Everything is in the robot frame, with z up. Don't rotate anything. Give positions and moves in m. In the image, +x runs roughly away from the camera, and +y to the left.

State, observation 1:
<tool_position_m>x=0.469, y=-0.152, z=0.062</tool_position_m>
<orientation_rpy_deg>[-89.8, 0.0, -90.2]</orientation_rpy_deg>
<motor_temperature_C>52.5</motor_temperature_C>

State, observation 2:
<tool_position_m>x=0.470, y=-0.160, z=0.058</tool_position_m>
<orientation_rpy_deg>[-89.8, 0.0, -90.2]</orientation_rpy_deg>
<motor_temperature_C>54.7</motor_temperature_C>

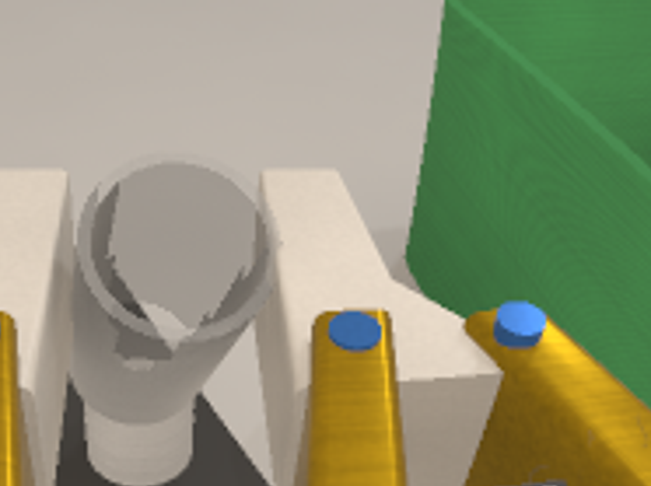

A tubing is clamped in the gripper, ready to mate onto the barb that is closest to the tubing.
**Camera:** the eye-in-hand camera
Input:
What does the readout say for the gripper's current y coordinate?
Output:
-0.160 m

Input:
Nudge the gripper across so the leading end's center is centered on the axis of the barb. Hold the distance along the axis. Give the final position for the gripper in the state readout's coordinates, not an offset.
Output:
x=0.472, y=-0.160, z=0.058

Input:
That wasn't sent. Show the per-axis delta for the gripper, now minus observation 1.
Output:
x=0.001, y=-0.008, z=-0.004

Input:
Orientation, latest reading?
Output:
[-89.8, 0.0, -90.2]
